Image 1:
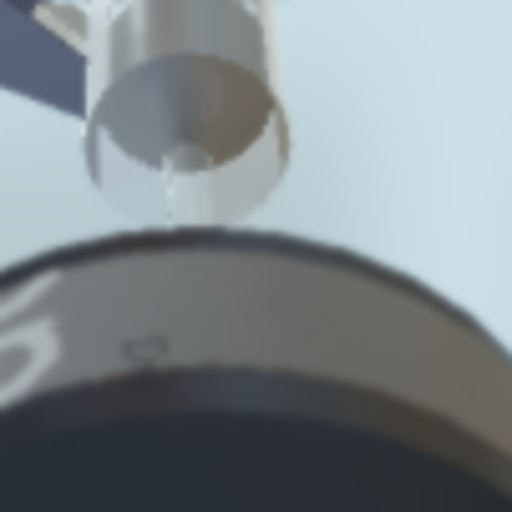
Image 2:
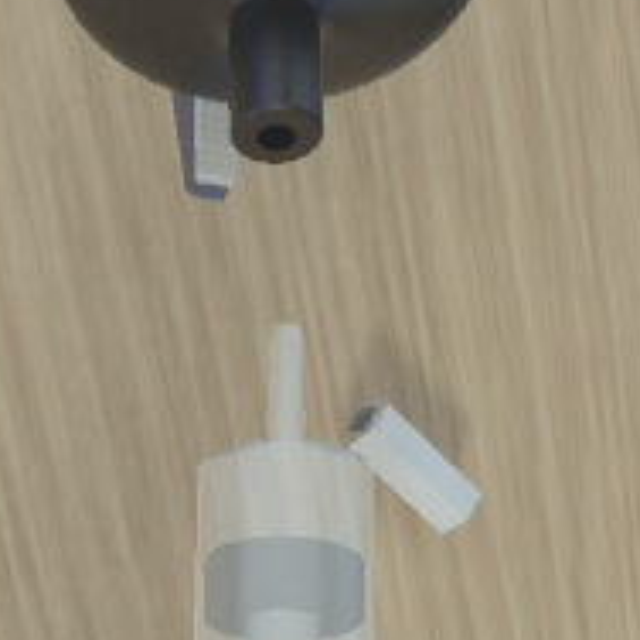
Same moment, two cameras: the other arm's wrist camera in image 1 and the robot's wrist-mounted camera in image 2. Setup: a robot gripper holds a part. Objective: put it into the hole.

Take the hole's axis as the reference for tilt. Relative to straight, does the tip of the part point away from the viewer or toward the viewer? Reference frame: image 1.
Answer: away

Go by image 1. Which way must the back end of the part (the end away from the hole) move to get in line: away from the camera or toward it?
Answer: Away from the camera

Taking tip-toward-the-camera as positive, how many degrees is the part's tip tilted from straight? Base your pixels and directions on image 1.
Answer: -2 degrees

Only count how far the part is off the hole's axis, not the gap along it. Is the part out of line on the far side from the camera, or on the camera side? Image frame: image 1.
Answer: On the far side from the camera, 1 mm.

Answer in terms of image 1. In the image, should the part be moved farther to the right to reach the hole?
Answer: No

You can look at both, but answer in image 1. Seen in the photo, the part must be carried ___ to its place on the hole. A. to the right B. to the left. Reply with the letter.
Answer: B

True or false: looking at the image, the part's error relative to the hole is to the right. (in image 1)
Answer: True
